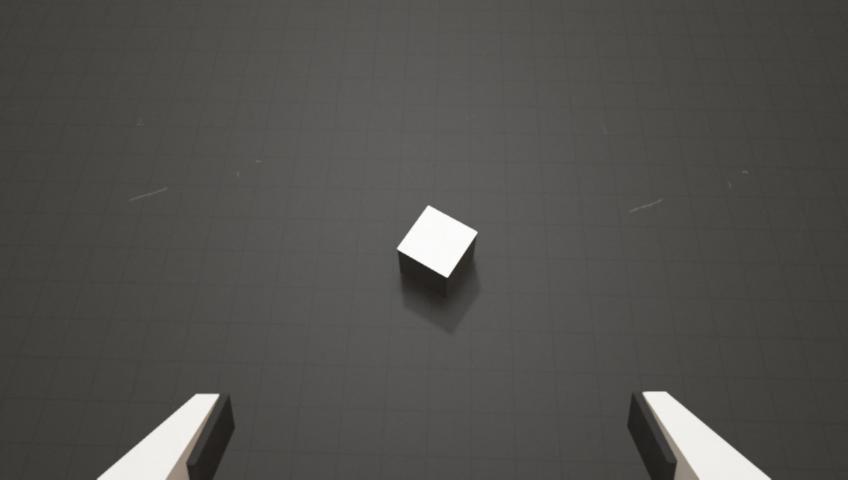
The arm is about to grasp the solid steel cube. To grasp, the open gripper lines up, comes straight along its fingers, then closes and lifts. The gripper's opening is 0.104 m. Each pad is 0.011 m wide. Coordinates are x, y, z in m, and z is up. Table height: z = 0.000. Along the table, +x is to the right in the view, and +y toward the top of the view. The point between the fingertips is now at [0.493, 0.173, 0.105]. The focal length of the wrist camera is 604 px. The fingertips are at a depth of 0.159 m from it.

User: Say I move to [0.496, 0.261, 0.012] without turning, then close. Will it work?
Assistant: Yes

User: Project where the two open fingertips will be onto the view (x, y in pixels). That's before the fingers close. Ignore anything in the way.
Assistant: [325, 258] and [548, 257]

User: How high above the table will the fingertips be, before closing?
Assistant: 0.012 m
